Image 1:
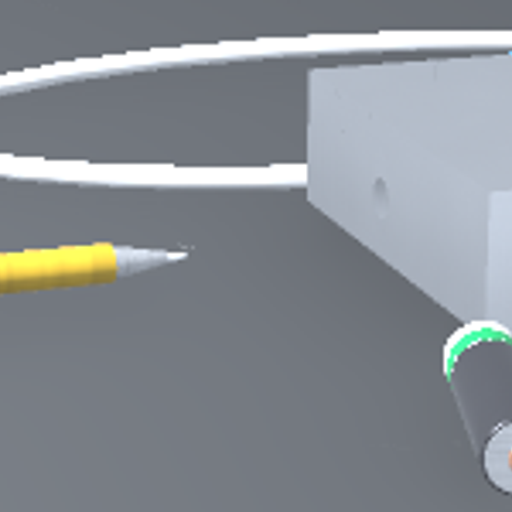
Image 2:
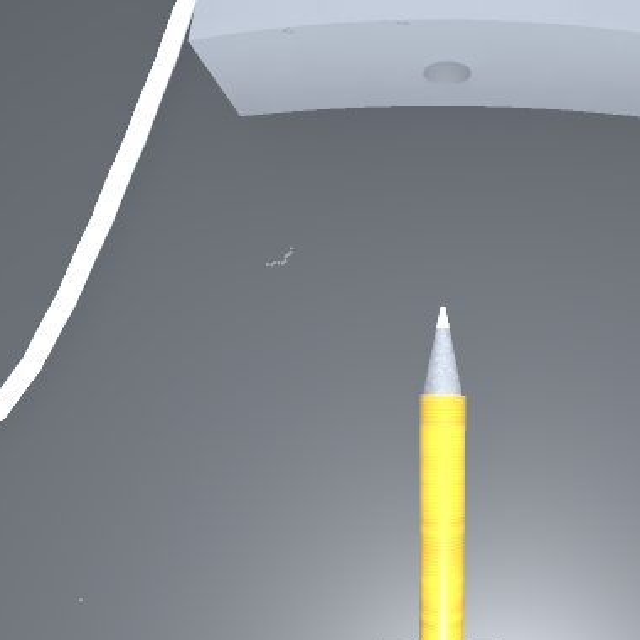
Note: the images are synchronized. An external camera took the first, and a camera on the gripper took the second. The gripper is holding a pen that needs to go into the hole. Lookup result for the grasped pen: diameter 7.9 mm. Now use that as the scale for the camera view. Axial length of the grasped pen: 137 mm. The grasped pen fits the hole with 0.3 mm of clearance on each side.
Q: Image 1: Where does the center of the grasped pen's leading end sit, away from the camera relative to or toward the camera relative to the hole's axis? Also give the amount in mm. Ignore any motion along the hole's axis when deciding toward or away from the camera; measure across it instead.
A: 3 mm away
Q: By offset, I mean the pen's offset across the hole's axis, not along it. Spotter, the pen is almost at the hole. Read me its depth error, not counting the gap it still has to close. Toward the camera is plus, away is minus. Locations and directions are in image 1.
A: -3 mm
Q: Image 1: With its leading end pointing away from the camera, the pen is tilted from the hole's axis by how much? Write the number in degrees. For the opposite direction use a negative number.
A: 0
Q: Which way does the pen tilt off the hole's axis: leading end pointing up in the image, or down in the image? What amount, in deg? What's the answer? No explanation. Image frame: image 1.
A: 0°
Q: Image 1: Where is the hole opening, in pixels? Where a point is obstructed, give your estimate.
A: (380, 198)
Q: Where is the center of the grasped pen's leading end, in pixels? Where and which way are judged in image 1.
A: (185, 255)
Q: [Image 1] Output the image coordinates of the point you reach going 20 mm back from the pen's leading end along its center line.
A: (88, 265)
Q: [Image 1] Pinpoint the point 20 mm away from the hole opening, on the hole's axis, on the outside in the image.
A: (289, 207)
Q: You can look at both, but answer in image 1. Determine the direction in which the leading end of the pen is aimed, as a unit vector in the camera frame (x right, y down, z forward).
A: [0.91, -0.07, 0.40]
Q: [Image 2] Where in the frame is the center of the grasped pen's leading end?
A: (442, 307)
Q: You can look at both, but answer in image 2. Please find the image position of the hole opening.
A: (447, 73)
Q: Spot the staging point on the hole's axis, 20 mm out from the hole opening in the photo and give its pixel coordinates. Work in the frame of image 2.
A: (447, 173)
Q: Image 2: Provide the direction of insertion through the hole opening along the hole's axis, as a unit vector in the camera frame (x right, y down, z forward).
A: [0.00, -1.00, 0.01]
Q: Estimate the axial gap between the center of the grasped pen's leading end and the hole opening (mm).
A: 42
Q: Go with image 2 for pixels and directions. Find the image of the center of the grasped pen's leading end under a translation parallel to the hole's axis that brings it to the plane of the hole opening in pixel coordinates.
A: (443, 95)
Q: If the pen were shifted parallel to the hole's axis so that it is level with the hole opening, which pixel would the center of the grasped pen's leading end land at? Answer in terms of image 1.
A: (378, 236)
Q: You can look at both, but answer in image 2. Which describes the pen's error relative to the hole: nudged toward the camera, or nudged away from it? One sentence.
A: It's nudged away from the camera.
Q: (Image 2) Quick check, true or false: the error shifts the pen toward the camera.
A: False
